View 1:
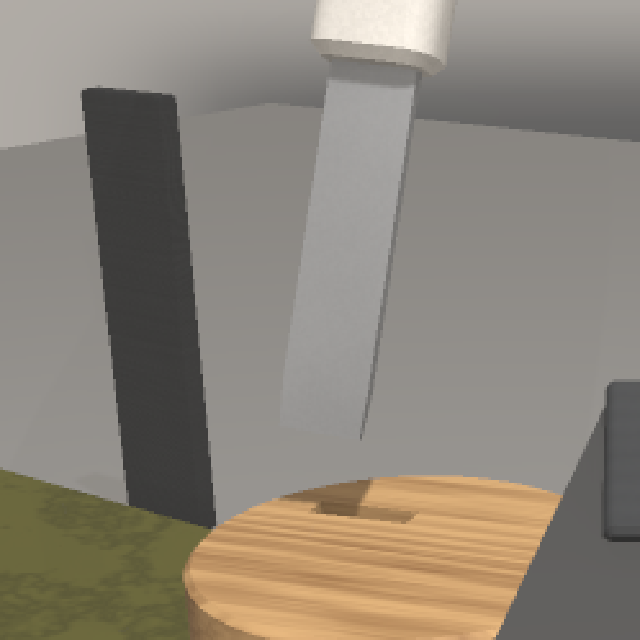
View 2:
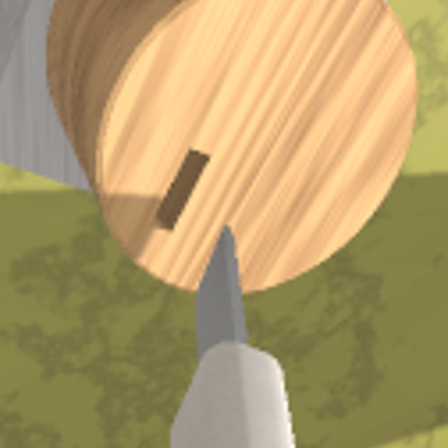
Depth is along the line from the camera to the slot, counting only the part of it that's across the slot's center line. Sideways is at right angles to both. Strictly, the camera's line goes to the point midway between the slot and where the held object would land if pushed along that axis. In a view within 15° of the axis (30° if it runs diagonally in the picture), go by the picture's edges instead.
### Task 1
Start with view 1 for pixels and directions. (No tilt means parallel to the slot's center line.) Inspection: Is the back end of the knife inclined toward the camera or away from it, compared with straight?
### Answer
The back end is inclined 17° away from the camera.
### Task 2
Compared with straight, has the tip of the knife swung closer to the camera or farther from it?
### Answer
closer
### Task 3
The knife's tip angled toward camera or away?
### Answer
toward
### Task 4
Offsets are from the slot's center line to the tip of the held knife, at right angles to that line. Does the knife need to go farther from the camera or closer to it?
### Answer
Farther from the camera, by 2.5 mm.
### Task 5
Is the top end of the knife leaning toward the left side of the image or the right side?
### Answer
Right side
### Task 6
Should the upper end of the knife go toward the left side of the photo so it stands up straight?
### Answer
Yes
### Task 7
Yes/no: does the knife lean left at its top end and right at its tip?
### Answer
no
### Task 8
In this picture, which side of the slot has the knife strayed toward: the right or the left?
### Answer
It has strayed toward the left.
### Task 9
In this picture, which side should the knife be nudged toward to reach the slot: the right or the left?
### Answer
It should be nudged toward the right.
